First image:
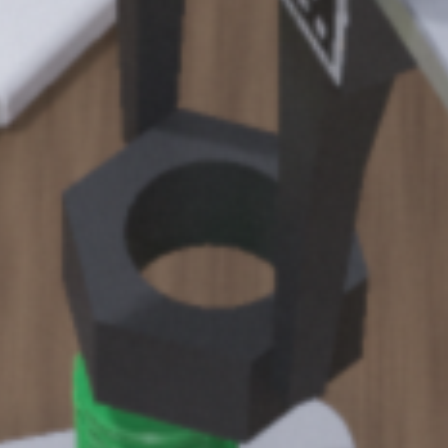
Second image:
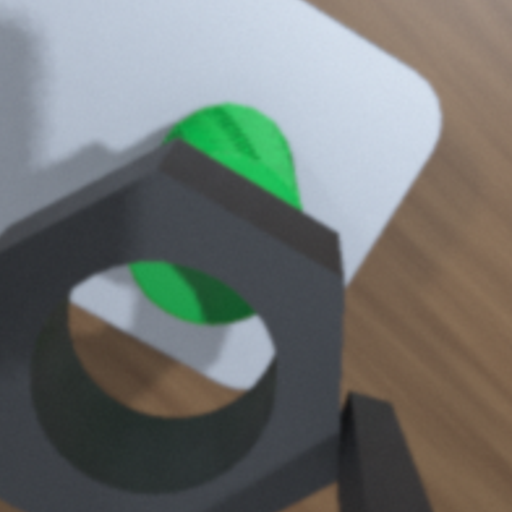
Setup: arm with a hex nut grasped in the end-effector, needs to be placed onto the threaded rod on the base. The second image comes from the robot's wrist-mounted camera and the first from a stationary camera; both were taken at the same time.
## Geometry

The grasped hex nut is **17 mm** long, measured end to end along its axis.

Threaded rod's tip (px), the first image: [156, 372]
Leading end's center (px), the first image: [211, 318]
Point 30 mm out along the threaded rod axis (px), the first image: [153, 219]
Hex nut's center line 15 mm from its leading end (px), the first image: [214, 243]
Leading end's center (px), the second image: [175, 318]
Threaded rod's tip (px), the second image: [214, 241]
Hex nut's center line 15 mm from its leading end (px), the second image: [157, 372]
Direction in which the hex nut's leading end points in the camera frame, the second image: [-0.09, -0.17, 0.98]
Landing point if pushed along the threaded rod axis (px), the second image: [181, 292]
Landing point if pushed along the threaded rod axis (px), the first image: [211, 363]

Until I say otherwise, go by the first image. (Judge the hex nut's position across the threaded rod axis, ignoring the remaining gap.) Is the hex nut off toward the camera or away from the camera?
away from the camera

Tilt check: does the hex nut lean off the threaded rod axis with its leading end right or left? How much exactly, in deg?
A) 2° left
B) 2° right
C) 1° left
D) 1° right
A

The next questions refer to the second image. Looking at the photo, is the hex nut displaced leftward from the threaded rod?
Yes

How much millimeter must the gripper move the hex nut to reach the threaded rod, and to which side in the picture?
2.3 mm to the right
